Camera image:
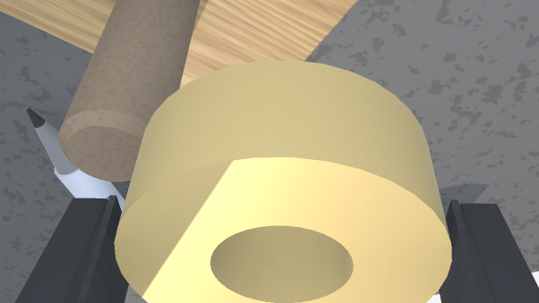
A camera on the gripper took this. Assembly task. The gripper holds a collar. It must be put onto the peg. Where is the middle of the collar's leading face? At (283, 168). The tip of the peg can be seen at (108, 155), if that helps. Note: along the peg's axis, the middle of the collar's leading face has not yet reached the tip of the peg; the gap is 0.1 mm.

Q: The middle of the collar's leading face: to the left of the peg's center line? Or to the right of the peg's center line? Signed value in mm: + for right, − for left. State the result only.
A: 32
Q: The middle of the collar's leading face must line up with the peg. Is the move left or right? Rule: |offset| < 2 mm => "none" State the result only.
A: left
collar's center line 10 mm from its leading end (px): (282, 214)
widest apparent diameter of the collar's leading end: 287 px
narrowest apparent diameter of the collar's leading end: 188 px
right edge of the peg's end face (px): (150, 161)
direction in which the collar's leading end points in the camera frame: [0.03, -0.65, 0.76]
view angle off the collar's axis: 50 deg
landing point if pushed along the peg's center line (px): (283, 168)
